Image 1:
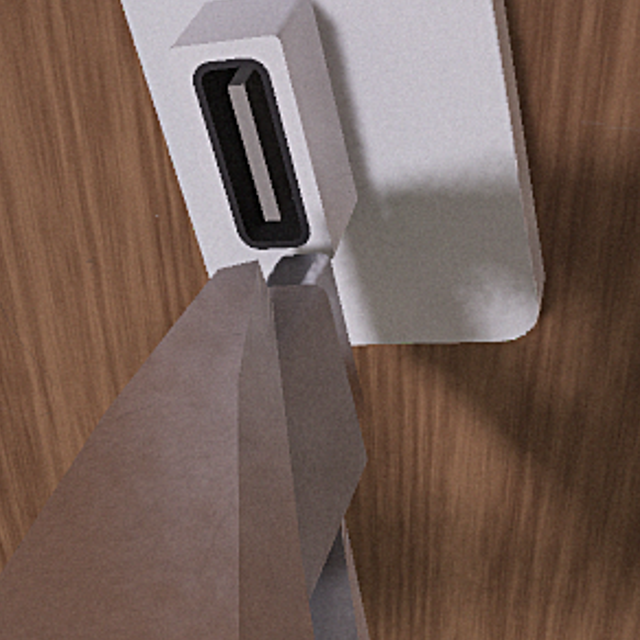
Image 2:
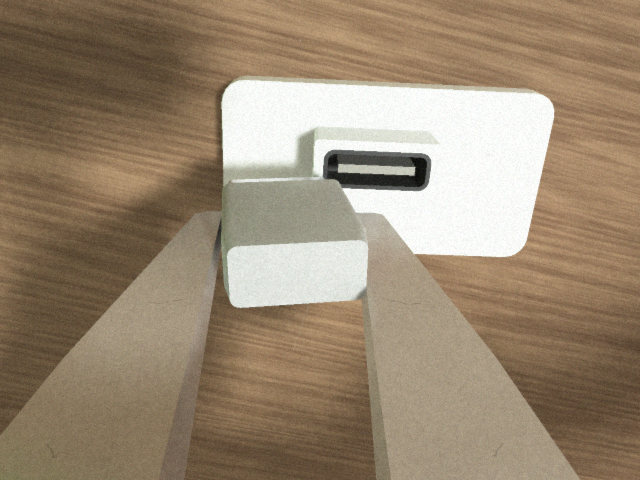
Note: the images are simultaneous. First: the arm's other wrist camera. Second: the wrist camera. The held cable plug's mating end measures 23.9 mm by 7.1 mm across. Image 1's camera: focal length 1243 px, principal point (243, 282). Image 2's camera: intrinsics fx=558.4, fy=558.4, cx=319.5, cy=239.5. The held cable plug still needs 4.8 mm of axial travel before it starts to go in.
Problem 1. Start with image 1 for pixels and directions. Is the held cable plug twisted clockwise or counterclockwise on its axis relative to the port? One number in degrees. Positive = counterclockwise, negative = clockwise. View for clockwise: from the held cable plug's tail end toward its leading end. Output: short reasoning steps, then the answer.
Across its leading end, its midline runs from (297, 337) to (349, 334)
Matched to the port, that would run from (296, 336) to (349, 335)
So it's rolled about 2° counterclockwise
So: 2
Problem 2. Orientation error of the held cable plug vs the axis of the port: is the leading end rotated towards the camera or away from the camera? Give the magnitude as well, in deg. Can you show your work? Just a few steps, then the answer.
Leading end at (322, 336)
10 mm back along its center line: (300, 377)
If it were straight, that would be at (303, 385)
The difference has a component of 6.3 px towards the camera
At about 6.02 px/mm, that's 6.3 / 6.02 = 1.0 mm
Its tail end leans asin(1.0 / 10) = 6° that way, so its leading end points away from the camera
So: Away, 6 degrees
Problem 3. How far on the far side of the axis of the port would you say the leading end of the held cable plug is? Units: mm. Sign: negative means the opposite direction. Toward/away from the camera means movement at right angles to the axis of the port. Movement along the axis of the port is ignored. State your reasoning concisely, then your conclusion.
Image 1: leading end at (322, 336), port at (253, 158)
Image 2: leading end at (278, 191), port at (376, 170)
Let g be the gap along the axis, d the offset away from image 1's camera, and s the offset to the right in image 1
s ≈ 17.3 mm
In image 1 it looks 15.4 mm out along the axis: 0.57 g + 0.82 d - 0.08 s = 15.4
In image 2 it looks -3.6 mm out along the axis: 0.32 g - 0.8 d + 0.5 s = -3.6
Solving: g = 4.7 mm, d = 17.2 mm
So: 17.2
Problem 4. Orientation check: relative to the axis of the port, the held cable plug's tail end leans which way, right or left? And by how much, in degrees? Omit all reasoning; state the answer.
Left, 5 degrees
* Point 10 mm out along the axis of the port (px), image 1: (229, 201)
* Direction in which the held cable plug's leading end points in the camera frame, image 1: [0.32, -0.46, 0.83]
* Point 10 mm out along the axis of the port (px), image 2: (381, 183)
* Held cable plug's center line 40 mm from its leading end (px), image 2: (297, 267)
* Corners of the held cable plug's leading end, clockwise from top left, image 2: (227, 179), (327, 176), (327, 203), (229, 207)
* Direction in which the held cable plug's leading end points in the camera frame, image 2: [-0.15, -0.41, 0.90]
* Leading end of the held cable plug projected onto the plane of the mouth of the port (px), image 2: (279, 185)
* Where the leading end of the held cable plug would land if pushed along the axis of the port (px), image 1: (331, 313)
